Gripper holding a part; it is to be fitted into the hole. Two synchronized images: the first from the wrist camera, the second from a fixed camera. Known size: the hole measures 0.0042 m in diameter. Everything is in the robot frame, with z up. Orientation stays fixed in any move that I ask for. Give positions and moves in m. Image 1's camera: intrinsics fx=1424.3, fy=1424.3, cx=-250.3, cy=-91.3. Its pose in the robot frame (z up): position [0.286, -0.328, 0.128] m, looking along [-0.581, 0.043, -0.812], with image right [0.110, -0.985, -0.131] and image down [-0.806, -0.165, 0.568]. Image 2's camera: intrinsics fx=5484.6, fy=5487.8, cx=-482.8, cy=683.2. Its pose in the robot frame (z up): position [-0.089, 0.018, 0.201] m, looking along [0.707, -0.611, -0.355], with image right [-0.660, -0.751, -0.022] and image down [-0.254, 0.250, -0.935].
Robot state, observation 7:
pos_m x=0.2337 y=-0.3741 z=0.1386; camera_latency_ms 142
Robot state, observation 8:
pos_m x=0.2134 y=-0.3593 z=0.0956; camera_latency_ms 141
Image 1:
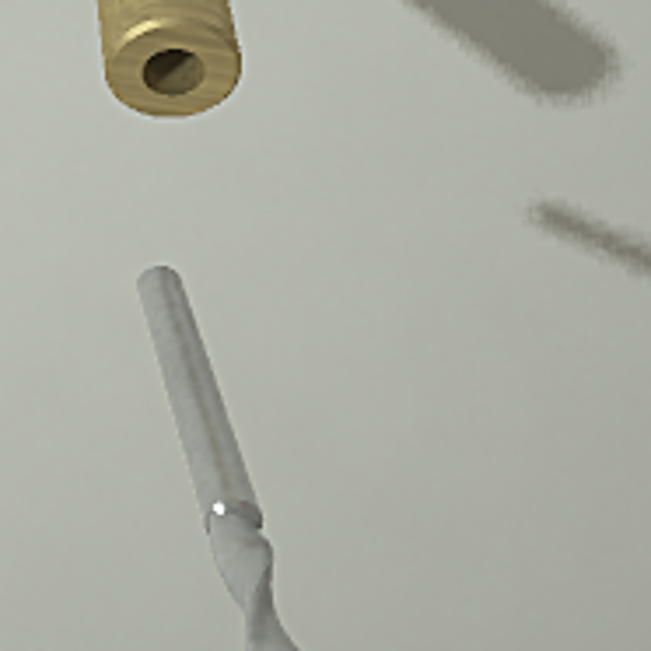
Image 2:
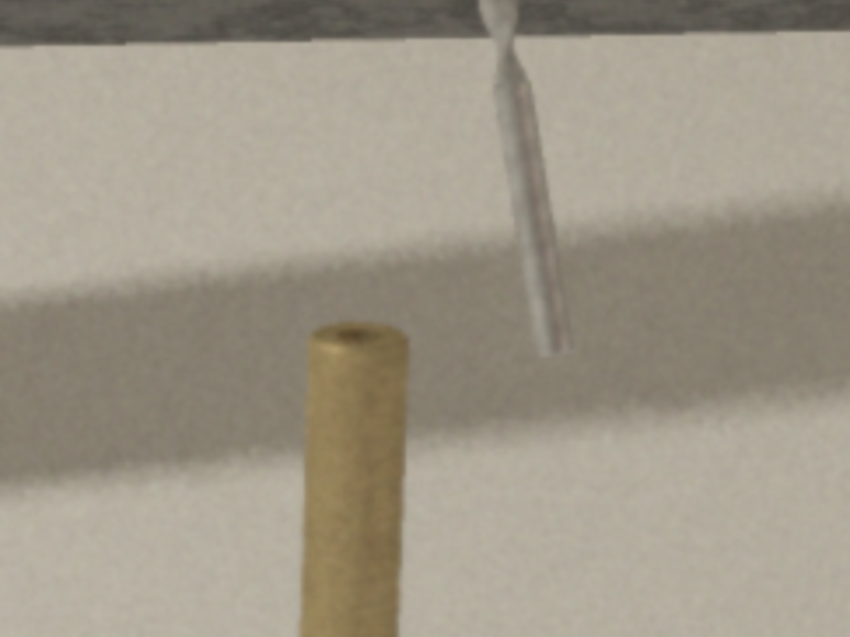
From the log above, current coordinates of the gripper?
x=0.2134 y=-0.3593 z=0.0956
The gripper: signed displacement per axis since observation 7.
x=-0.0203 y=0.0148 z=-0.0430
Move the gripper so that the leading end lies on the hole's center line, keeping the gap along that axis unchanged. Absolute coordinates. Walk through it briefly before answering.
Now at x=0.2134 y=-0.3593 z=0.0956
Move by x=0.0192 y=0.0042 z=0.0000
x: 0.2134 + 0.0192 = 0.2326
y: -0.3593 + 0.0042 = -0.3551
z: 0.0956 + 0.0000 = 0.0956
Final answer: x=0.2326 y=-0.3551 z=0.0956
